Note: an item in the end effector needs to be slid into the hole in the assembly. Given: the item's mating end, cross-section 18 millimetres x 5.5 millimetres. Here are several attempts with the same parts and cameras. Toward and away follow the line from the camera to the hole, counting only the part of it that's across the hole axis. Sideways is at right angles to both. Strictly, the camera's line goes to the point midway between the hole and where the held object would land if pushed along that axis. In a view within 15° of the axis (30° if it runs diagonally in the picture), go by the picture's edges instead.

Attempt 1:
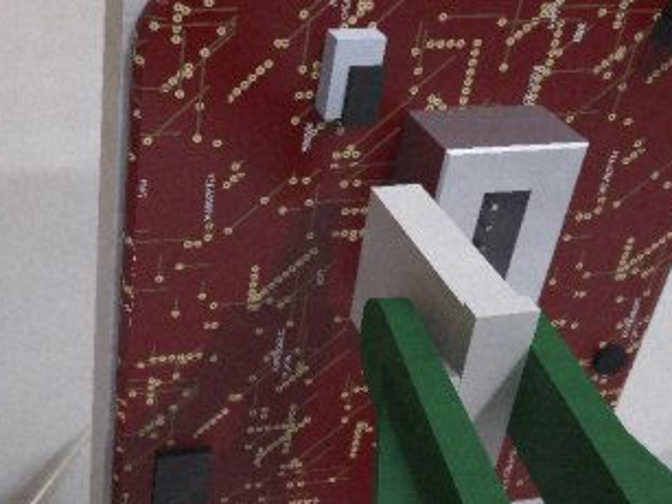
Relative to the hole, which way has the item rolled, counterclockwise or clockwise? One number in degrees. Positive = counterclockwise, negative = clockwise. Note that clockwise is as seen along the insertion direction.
2
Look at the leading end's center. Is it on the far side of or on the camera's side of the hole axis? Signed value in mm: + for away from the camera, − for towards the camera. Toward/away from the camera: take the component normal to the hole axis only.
-13.1
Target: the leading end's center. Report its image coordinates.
[382, 251]

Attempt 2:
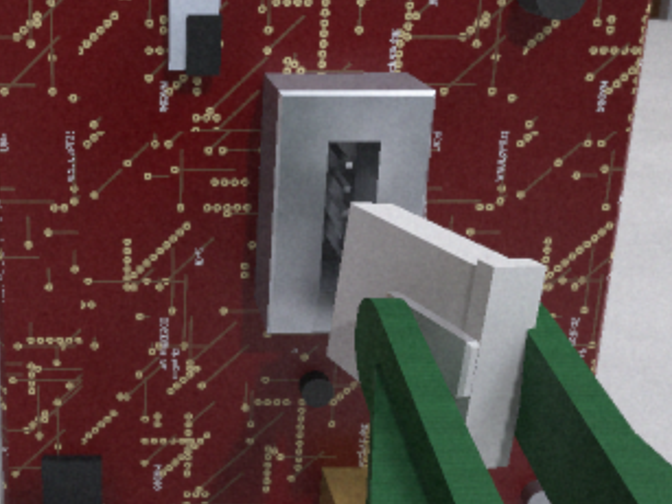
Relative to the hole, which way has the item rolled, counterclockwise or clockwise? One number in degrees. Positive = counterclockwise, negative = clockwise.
-7
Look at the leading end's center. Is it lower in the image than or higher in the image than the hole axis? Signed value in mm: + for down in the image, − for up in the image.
6.0
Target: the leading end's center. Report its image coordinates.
[357, 278]
